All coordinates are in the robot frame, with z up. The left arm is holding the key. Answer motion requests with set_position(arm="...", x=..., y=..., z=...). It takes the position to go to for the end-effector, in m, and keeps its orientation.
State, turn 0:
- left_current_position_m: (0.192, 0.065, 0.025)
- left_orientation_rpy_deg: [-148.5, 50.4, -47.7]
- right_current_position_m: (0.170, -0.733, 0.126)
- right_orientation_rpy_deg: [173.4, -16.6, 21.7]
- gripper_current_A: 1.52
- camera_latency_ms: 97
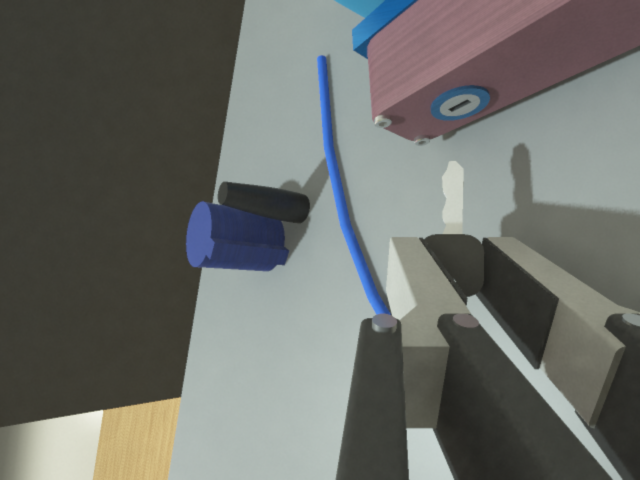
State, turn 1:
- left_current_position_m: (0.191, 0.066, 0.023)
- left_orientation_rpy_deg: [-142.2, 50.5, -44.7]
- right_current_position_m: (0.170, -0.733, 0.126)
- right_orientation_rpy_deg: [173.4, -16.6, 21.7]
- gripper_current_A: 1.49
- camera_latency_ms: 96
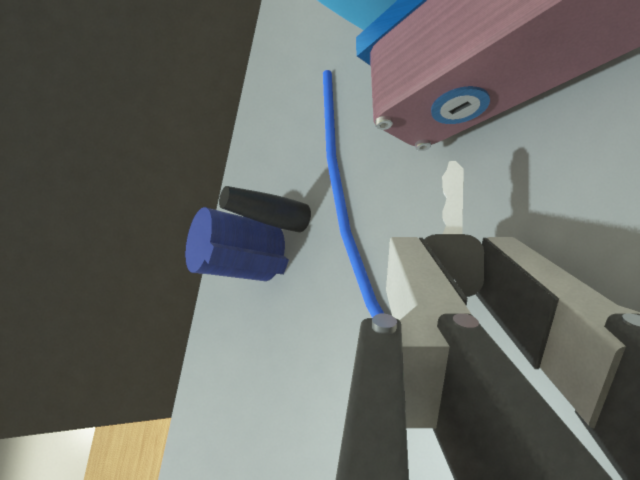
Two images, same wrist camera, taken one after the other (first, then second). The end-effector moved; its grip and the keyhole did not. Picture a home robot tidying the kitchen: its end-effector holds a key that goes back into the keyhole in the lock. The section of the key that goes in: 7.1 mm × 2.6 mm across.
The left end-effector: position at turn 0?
(0.192, 0.065, 0.025)
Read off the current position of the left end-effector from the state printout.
(0.191, 0.066, 0.023)
